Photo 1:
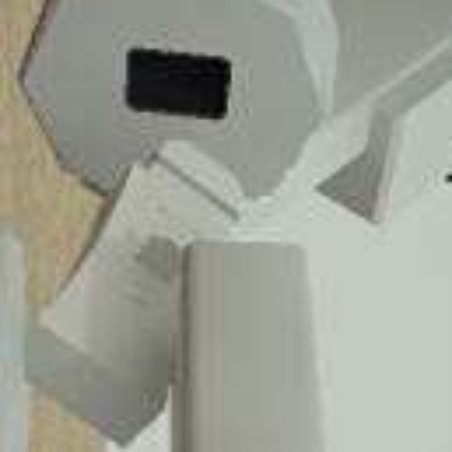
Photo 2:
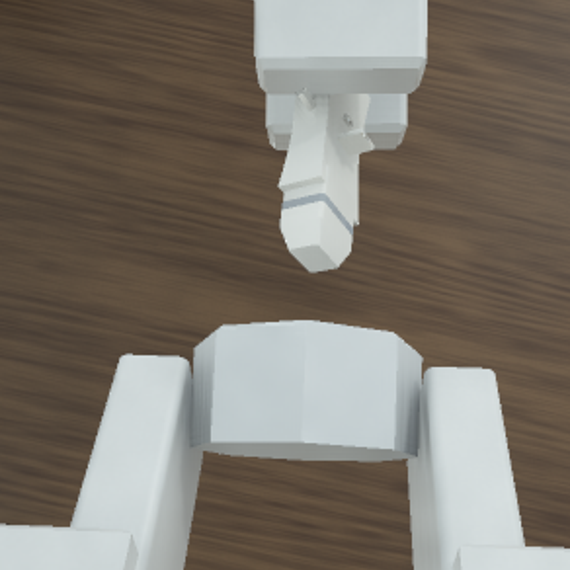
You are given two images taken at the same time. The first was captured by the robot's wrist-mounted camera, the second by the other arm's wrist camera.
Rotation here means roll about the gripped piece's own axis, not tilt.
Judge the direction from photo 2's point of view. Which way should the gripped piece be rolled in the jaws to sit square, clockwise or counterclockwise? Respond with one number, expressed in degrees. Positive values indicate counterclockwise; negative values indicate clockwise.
-30
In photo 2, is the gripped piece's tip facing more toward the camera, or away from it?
Toward
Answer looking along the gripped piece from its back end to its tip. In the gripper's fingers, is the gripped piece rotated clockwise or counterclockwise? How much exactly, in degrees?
Clockwise, 30°
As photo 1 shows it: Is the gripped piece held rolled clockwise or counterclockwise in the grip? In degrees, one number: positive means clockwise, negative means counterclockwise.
30
